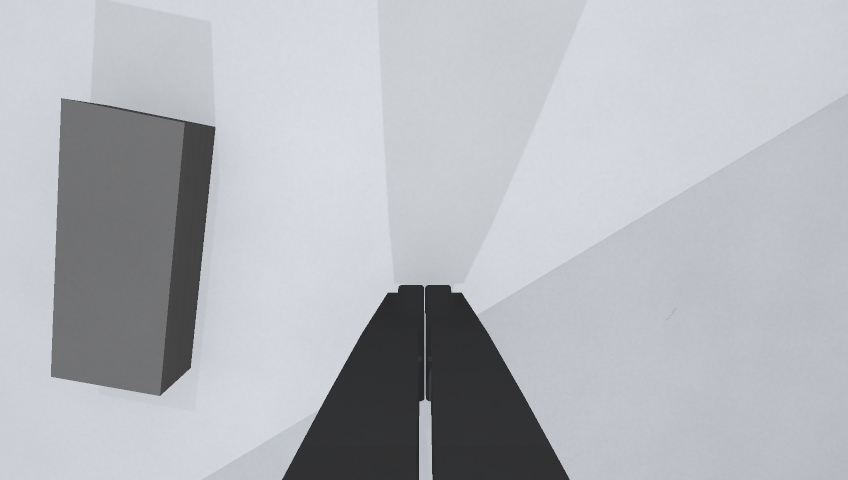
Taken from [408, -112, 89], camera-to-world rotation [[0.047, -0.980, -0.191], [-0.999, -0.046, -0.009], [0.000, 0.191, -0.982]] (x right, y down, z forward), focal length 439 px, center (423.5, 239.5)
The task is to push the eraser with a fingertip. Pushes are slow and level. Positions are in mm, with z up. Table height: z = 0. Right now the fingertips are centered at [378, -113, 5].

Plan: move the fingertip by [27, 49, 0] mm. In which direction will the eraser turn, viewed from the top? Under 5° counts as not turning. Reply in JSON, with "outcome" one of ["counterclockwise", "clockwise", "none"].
{"outcome": "counterclockwise"}

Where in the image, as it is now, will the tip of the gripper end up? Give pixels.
[169, 157]

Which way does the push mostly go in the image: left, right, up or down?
left

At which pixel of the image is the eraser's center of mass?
[134, 250]
